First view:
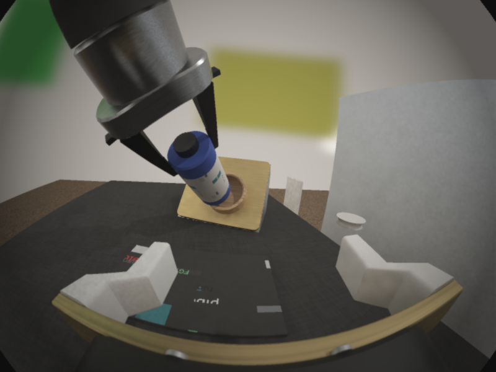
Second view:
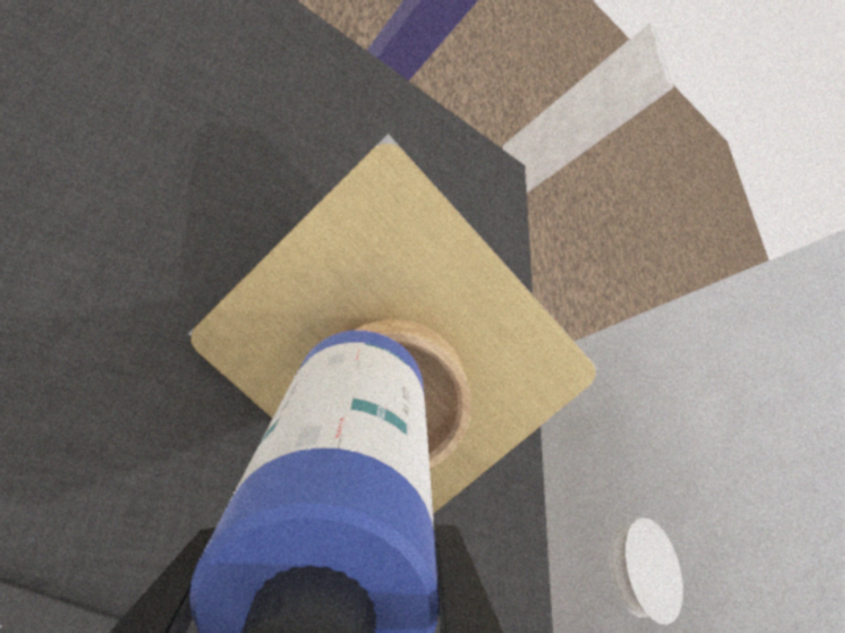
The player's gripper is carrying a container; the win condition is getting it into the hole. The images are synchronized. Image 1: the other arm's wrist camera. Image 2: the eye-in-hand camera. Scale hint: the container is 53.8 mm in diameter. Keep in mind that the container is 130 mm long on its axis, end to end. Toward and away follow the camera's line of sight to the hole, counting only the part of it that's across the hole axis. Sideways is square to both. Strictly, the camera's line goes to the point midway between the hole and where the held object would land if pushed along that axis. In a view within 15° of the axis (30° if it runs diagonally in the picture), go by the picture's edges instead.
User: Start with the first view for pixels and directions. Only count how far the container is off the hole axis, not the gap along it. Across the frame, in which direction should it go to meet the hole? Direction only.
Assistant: right
